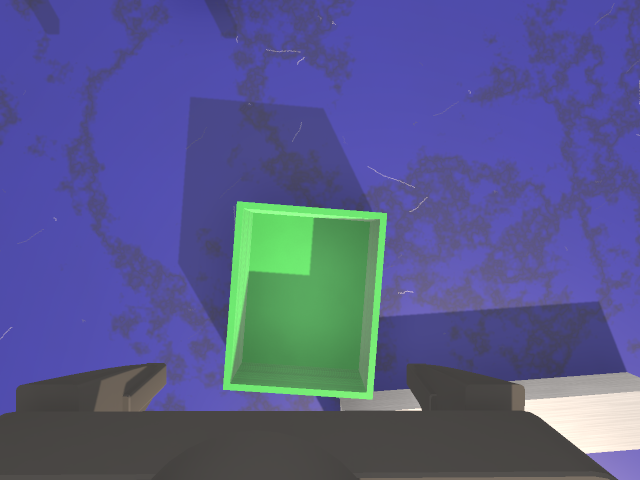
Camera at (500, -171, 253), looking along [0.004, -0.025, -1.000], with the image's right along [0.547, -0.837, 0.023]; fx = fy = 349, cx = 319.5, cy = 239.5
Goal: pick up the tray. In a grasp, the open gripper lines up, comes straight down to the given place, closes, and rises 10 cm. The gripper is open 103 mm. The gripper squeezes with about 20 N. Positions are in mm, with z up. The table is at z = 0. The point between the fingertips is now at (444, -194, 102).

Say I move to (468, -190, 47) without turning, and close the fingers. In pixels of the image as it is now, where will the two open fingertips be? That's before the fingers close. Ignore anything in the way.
(221, 298) and (396, 299)

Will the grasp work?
No

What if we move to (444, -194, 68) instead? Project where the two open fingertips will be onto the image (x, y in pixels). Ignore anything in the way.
(194, 348) and (388, 348)

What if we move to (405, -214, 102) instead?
(154, 474) and (393, 473)
